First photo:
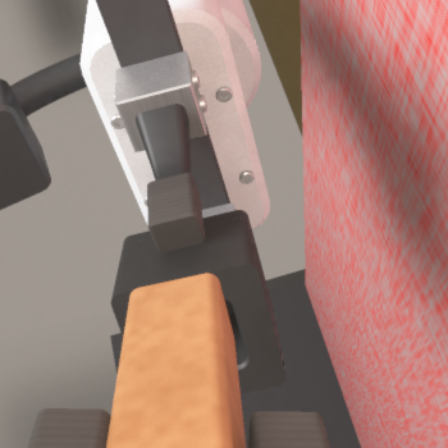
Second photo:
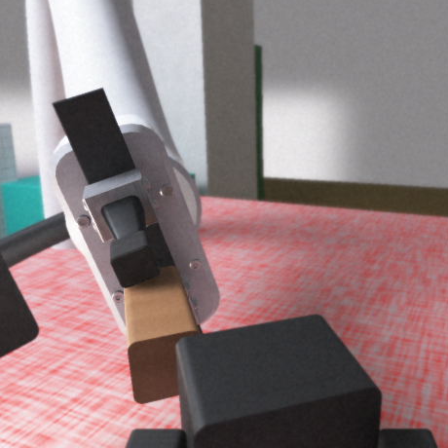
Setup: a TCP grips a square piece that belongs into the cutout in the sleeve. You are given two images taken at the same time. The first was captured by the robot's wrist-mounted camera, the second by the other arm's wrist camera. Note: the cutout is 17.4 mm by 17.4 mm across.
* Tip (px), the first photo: (182, 319)
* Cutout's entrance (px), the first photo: (200, 341)
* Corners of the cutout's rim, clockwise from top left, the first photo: (150, 316), (230, 298), (249, 365), (172, 381)
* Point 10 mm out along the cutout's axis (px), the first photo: (200, 373)
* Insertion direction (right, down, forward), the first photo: [0.01, -0.32, 0.95]
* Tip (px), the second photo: (167, 367)
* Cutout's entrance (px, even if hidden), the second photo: (254, 390)
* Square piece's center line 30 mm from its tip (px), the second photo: (156, 307)
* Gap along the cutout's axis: 15 mm
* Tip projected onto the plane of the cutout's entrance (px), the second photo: (174, 411)
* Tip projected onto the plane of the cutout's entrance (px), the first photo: (184, 273)
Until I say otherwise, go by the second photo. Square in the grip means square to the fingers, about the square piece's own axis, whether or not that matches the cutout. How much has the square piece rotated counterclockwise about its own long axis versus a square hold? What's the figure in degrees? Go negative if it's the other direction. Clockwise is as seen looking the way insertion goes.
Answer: 15
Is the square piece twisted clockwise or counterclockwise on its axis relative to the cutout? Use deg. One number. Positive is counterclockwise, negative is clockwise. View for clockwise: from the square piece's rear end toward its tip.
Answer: -1
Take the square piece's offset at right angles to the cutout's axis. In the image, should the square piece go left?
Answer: No
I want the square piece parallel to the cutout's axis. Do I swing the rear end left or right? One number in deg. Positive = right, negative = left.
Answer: 1
